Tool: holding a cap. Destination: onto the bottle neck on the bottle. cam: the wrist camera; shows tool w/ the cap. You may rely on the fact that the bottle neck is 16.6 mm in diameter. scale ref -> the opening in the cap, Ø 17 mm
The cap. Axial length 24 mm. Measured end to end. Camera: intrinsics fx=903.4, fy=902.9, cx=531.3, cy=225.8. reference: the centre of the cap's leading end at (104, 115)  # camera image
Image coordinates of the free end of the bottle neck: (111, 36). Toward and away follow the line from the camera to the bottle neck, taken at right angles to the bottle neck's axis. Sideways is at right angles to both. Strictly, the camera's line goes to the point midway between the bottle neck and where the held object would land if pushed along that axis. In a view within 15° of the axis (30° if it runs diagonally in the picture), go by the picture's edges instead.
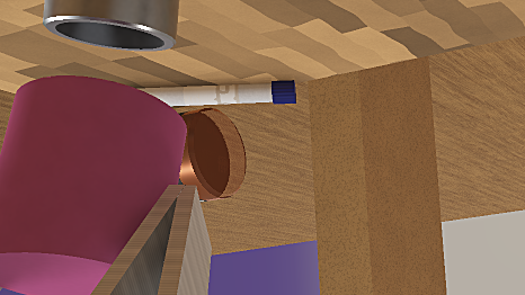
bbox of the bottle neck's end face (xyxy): [42, 18, 175, 51]
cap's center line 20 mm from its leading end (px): (75, 253)
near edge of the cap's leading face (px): (109, 79)
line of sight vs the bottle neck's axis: 77°
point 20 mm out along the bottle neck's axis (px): (99, 181)
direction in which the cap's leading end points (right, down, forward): [0.01, -0.93, 0.37]

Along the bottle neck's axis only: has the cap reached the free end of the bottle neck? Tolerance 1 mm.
no
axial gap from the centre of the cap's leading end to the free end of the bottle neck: 10.9 mm
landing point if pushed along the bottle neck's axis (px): (110, 36)
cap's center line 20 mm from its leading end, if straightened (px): (92, 261)

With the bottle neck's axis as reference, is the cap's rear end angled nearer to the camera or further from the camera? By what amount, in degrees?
nearer, 17°

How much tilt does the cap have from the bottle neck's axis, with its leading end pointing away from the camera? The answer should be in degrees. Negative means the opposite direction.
17
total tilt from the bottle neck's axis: 18°
